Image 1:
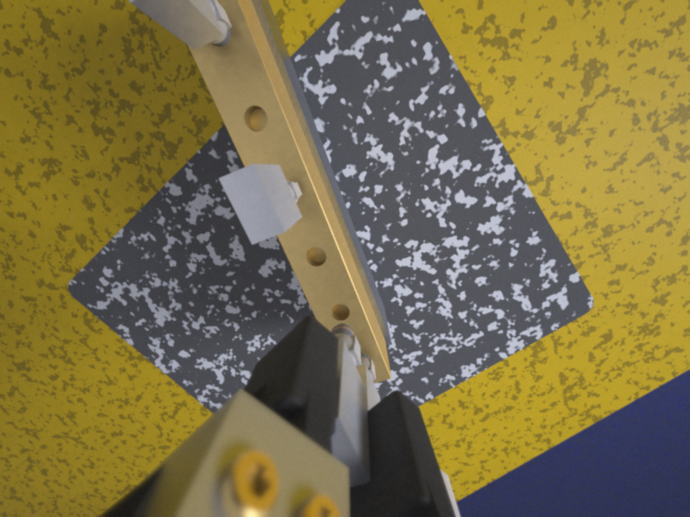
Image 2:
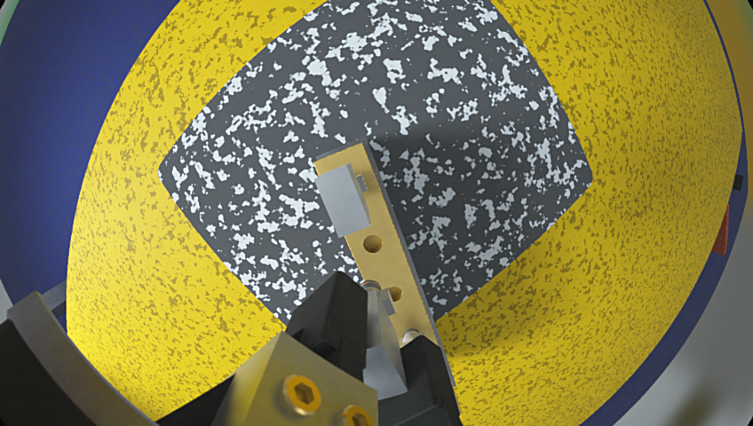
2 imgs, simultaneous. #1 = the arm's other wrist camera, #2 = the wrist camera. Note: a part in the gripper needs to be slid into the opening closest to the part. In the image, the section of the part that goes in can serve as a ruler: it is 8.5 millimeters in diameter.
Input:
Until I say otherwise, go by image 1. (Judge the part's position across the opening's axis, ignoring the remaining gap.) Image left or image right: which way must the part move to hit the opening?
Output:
Image left
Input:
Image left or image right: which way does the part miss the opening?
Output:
Image right
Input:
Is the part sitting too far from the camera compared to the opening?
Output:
No
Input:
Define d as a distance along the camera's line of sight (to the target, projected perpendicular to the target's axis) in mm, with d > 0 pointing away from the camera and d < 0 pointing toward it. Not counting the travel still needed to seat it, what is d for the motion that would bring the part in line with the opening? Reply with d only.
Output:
8
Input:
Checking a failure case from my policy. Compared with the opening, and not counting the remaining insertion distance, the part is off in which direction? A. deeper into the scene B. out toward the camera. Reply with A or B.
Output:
B
